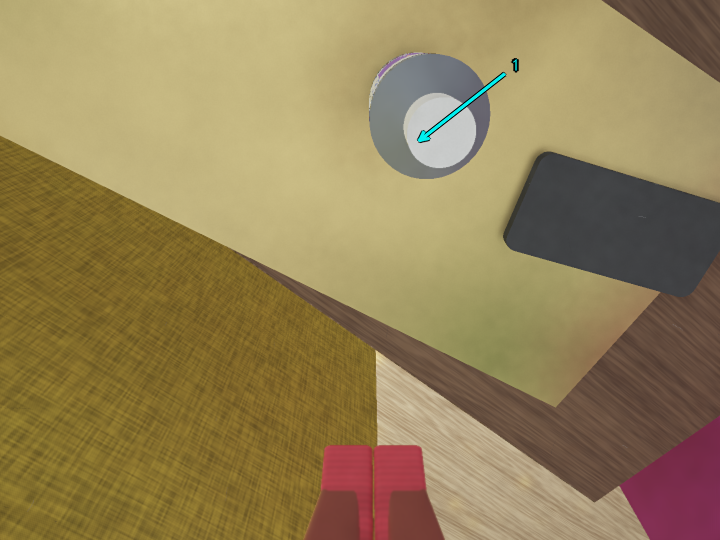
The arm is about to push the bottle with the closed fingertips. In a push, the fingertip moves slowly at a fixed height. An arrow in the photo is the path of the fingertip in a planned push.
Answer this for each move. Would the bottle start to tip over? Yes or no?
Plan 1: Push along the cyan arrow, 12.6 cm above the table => Yes
